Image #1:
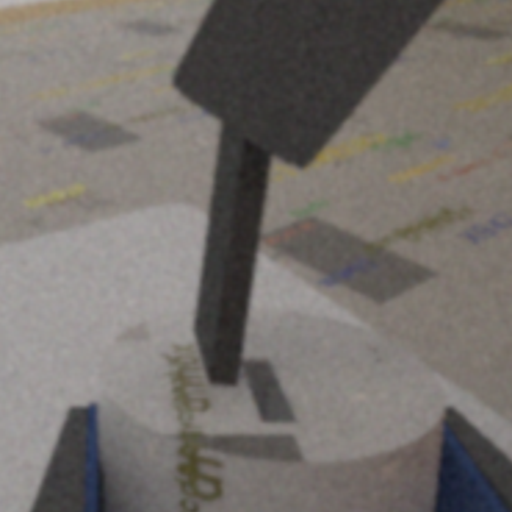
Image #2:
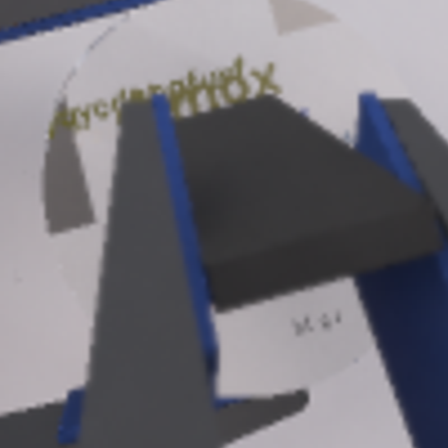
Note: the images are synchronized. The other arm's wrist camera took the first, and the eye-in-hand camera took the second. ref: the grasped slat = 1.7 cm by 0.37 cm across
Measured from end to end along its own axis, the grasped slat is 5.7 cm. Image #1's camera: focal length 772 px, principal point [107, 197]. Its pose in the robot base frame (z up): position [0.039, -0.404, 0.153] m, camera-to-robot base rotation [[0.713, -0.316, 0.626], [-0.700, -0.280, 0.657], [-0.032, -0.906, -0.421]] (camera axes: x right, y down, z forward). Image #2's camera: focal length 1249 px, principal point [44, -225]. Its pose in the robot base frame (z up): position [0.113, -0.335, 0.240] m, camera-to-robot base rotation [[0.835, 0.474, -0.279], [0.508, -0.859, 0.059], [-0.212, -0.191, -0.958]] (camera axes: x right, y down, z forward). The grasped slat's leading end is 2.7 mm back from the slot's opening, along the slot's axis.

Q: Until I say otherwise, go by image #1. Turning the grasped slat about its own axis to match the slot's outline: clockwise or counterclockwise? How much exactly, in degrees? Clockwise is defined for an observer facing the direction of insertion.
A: 1° clockwise

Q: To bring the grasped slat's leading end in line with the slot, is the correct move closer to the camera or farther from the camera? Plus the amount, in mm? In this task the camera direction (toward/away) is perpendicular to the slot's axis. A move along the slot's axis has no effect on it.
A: 2 mm closer

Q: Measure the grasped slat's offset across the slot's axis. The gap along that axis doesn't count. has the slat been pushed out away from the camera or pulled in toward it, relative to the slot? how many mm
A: pushed out away from the camera, 2 mm

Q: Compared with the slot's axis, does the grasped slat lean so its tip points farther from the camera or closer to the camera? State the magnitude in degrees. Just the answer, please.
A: 1° closer

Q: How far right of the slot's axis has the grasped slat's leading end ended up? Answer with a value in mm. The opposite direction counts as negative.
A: -7

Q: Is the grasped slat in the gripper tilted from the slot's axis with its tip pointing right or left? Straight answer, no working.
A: left

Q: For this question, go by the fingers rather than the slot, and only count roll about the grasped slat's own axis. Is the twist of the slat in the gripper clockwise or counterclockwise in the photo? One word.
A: counterclockwise

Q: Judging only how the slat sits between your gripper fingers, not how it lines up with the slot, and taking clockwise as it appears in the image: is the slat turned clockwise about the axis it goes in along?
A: No

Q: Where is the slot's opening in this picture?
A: [266, 386]

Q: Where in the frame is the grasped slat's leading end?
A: [213, 357]

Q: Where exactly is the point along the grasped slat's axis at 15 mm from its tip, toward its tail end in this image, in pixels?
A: [228, 250]

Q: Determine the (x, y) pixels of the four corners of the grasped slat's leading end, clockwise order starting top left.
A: [192, 331], [217, 333], [237, 388], [208, 385]

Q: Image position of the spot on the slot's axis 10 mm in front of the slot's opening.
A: [269, 315]

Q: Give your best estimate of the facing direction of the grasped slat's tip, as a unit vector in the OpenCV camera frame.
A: [-0.10, 0.97, 0.22]

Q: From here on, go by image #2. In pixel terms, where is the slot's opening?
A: [191, 189]

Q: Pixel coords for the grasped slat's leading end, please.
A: [205, 127]

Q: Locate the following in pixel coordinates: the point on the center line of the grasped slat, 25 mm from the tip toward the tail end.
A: [244, 169]

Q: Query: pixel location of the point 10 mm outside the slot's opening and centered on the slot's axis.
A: [201, 199]

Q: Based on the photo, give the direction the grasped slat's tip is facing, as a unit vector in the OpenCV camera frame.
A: [-0.02, 0.12, 0.99]

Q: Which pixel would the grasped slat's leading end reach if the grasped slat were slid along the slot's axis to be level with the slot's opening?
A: [202, 125]

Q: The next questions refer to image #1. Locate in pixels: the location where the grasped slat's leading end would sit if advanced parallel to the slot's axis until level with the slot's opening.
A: [212, 375]

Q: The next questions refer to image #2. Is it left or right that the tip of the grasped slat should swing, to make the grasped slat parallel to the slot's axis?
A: right

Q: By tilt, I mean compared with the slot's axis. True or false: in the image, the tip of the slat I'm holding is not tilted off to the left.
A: False

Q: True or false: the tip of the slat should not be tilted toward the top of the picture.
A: True

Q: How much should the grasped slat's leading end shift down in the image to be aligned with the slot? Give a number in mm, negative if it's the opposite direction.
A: 7

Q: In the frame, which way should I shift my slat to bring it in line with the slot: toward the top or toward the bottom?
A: bottom
